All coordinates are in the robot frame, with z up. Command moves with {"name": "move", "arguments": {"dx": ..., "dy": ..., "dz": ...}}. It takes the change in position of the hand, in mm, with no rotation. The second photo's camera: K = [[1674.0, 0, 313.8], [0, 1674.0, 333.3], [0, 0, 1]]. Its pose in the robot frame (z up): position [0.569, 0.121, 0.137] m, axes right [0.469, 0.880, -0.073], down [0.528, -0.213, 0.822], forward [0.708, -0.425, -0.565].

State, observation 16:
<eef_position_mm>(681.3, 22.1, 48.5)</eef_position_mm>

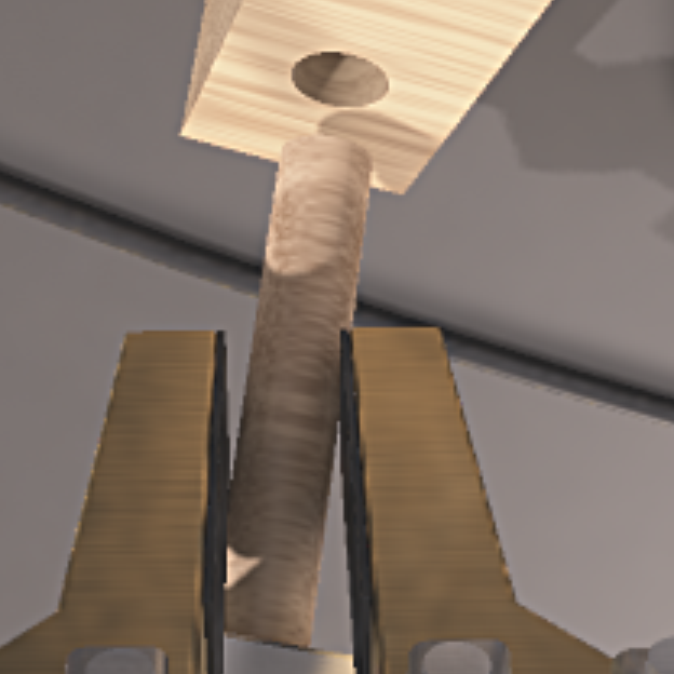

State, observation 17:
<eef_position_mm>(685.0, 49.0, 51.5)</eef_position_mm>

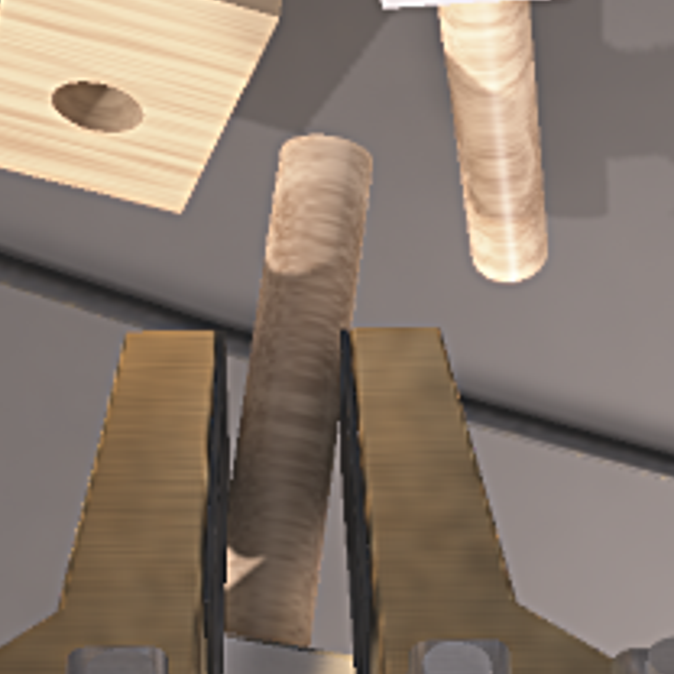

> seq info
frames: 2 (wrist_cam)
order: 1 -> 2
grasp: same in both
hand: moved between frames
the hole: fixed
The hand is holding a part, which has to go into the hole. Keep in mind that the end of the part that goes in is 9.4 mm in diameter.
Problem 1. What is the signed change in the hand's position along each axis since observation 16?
(3.7, 26.9, 3.0)
